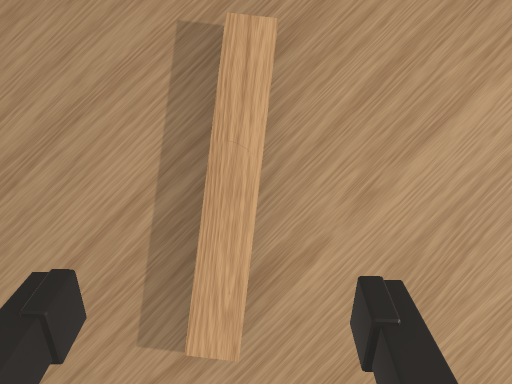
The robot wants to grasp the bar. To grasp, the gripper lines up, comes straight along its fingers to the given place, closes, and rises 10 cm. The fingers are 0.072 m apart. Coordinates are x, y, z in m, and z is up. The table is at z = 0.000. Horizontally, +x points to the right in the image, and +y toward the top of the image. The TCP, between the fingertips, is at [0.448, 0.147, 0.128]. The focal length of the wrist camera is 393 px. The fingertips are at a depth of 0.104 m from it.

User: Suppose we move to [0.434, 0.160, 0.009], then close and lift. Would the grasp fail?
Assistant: No.

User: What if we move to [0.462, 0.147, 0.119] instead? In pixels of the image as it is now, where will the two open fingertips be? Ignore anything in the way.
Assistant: [144, 287] and [394, 292]

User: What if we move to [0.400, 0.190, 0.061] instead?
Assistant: [42, 160] and [206, 164]

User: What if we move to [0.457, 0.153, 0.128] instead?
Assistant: [117, 271] and [388, 277]

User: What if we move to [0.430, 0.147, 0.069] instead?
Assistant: [102, 262] and [276, 266]

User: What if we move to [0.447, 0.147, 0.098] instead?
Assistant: [118, 274] and [329, 279]

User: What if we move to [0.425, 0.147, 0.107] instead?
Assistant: [40, 279] and [265, 284]
